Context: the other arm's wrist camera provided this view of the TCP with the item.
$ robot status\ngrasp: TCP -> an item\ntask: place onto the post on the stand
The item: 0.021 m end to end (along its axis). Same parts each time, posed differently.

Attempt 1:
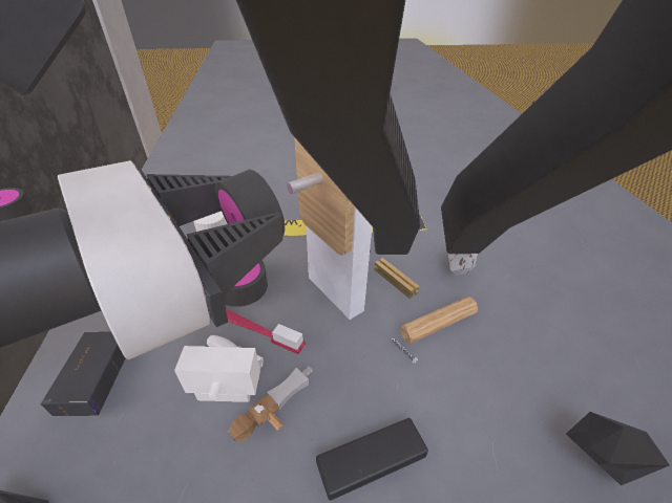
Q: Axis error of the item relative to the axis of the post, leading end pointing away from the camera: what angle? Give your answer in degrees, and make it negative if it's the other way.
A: -1
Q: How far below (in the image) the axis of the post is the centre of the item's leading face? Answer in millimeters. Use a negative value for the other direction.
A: 4.0
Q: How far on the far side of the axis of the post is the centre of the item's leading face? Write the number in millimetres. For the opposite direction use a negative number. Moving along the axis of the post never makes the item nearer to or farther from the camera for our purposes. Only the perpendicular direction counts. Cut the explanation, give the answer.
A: 5.5
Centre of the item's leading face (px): (265, 204)
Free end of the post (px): (289, 188)
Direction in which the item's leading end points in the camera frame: [0.78, -0.46, 0.42]
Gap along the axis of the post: 16.9 mm

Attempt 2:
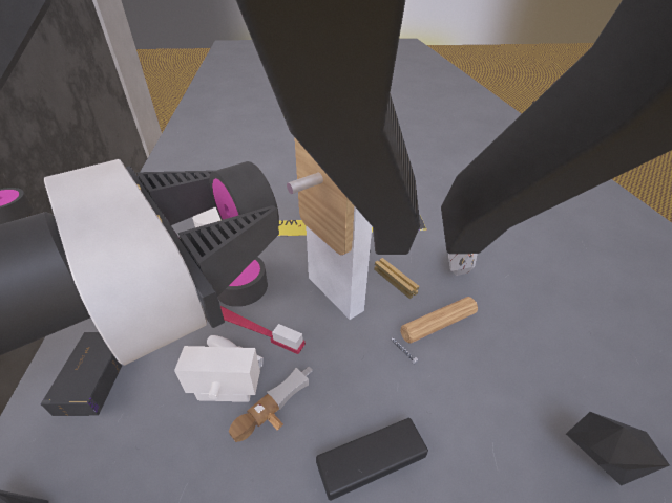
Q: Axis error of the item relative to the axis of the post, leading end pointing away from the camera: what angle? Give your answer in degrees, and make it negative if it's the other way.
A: 0
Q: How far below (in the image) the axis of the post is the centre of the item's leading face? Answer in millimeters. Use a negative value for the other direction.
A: 0.0
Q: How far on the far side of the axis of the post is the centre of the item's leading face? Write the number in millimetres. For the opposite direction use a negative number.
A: 0.0
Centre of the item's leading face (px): (260, 198)
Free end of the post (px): (289, 188)
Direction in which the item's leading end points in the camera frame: [0.80, -0.38, 0.46]
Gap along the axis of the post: 20.5 mm

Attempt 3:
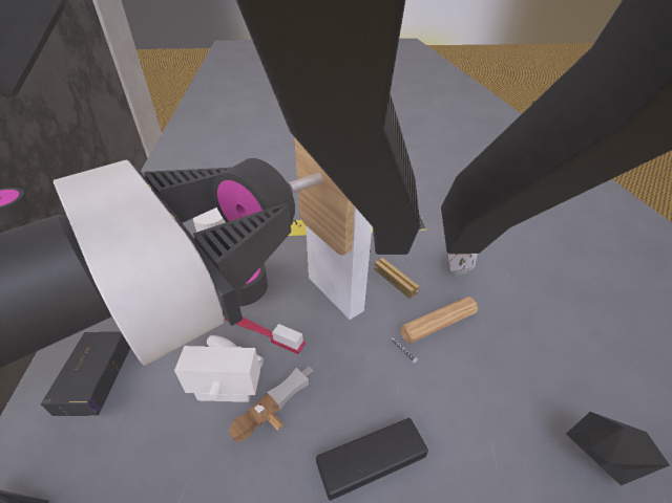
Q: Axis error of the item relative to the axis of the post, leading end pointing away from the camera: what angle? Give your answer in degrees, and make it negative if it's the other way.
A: 16
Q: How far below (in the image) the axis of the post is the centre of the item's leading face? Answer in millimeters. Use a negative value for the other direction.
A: -1.8
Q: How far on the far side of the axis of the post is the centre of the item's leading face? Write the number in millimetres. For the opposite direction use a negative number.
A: 0.4
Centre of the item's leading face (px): (266, 193)
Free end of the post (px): (289, 188)
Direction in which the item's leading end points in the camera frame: [0.55, -0.55, 0.62]
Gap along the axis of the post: 15.7 mm

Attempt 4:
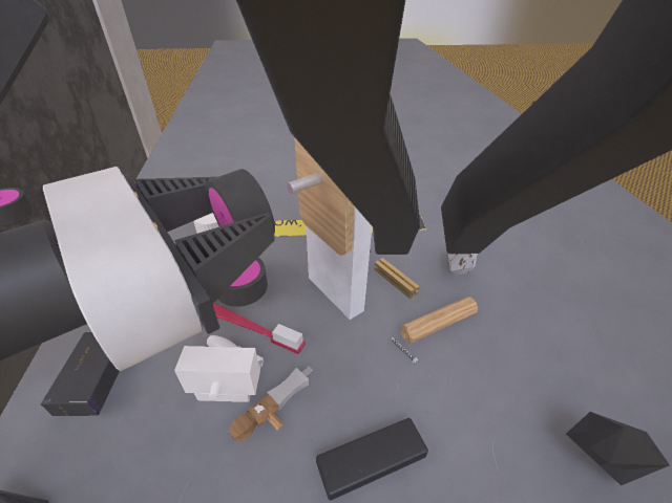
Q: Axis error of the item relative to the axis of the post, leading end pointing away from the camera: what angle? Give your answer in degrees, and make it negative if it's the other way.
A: -2
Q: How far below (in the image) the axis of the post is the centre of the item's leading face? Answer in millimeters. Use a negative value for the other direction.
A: 2.6
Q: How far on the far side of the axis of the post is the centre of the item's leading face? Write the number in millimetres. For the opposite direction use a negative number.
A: 4.4
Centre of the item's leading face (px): (256, 204)
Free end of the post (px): (289, 188)
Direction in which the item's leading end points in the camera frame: [0.80, -0.42, 0.43]
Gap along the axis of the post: 22.8 mm

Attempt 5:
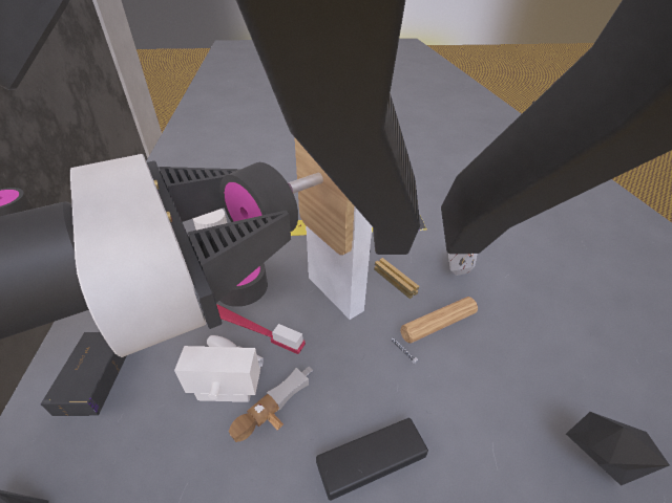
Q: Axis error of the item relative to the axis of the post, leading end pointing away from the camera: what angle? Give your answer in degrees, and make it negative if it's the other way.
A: 9
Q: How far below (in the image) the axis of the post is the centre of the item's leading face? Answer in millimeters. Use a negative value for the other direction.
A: 2.3
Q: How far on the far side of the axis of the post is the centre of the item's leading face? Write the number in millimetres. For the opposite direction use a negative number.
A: -2.8
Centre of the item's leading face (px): (273, 198)
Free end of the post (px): (289, 188)
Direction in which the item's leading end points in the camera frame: [0.68, -0.47, 0.56]
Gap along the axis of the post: 13.9 mm

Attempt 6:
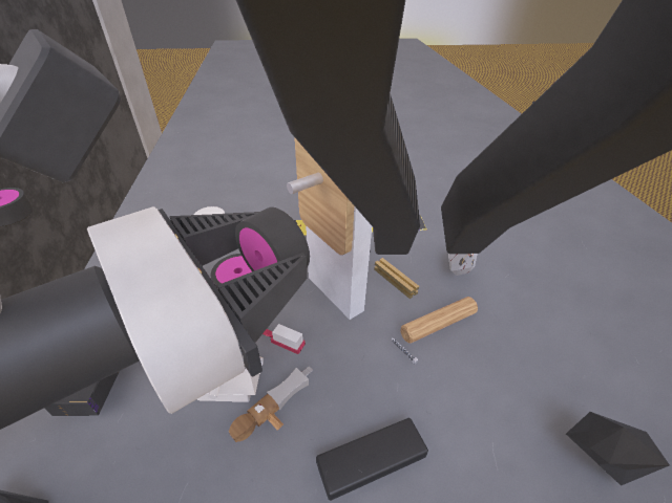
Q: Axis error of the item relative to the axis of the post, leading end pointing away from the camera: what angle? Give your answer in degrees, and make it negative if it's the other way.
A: 9
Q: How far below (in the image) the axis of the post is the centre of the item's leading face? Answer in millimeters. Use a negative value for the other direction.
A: 29.0
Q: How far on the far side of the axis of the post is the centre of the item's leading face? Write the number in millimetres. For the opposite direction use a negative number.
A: 6.2
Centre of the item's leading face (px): (285, 239)
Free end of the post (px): (289, 188)
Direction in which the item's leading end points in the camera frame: [0.67, -0.47, 0.57]
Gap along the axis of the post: 13.2 mm

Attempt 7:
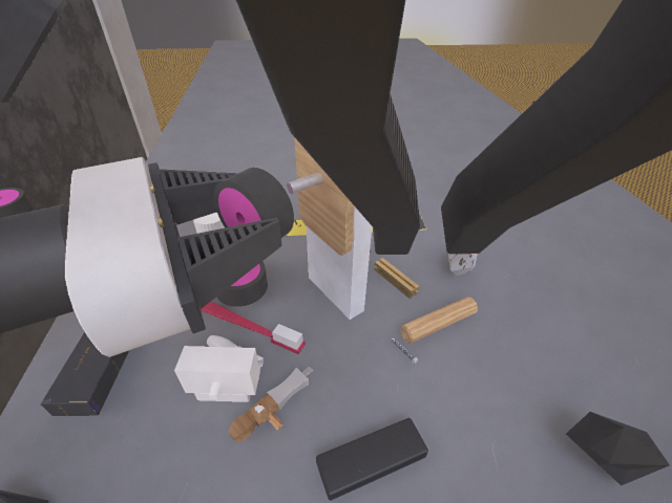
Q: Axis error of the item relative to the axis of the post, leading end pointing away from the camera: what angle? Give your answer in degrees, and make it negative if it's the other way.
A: 14
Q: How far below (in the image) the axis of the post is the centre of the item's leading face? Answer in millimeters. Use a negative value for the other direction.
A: 3.5
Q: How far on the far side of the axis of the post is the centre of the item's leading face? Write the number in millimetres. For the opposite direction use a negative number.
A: 2.7
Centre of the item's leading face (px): (267, 202)
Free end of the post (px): (289, 188)
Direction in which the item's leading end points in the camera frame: [0.60, -0.50, 0.63]
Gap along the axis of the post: 16.5 mm

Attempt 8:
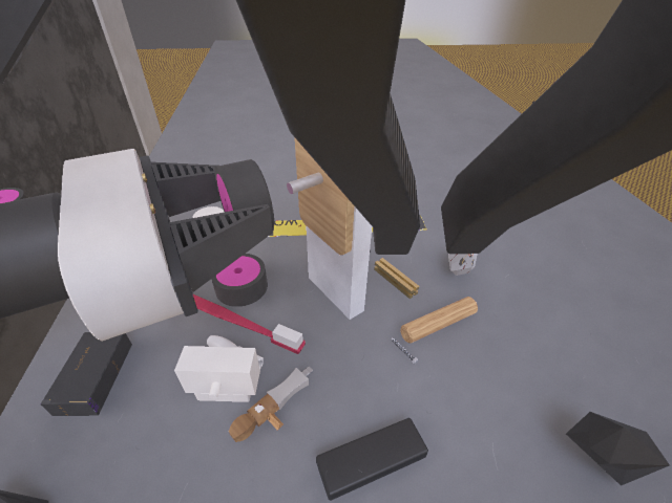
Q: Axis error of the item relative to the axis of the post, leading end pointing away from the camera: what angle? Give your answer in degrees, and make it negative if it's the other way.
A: -8
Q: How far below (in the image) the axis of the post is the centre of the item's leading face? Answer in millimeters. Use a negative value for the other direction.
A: -1.1
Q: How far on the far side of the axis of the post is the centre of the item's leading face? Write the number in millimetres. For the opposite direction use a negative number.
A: 4.7
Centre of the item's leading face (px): (261, 196)
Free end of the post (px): (289, 188)
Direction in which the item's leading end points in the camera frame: [0.89, -0.29, 0.36]
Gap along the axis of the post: 17.8 mm
